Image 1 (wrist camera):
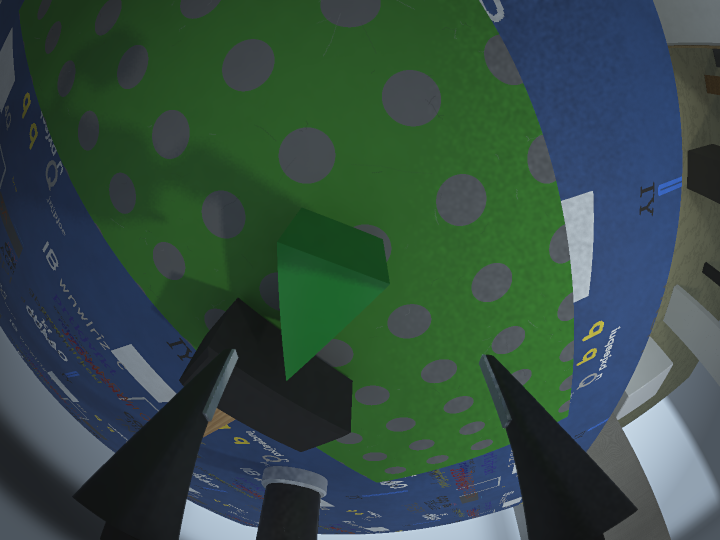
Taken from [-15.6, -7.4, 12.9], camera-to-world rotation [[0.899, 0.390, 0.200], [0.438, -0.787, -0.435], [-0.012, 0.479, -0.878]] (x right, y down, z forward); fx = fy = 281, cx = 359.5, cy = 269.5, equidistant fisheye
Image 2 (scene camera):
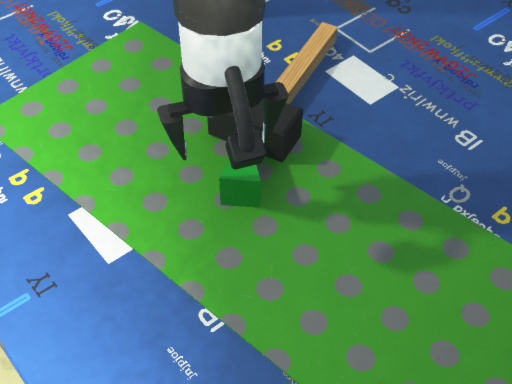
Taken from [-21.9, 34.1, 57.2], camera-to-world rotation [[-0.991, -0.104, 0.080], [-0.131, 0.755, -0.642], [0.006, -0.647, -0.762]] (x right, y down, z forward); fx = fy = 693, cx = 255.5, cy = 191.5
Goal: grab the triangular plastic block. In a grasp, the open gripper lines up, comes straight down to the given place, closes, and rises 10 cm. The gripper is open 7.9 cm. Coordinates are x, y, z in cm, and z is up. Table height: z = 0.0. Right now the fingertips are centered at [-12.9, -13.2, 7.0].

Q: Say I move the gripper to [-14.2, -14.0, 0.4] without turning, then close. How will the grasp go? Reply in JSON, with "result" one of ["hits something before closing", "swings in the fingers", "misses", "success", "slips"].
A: {"result": "success"}

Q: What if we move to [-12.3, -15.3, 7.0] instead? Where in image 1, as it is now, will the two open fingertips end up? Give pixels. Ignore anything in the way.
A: [242, 390] and [453, 397]

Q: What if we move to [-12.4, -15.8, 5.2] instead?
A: [252, 363] and [436, 370]
